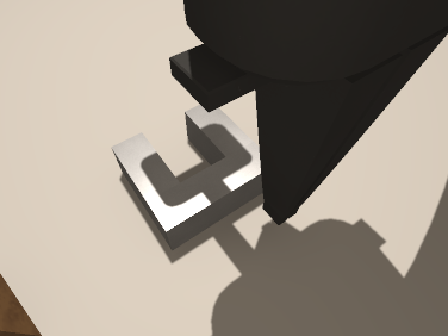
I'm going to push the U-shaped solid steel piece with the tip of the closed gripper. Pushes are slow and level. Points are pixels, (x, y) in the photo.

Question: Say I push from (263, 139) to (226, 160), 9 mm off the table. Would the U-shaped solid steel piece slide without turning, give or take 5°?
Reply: Yes
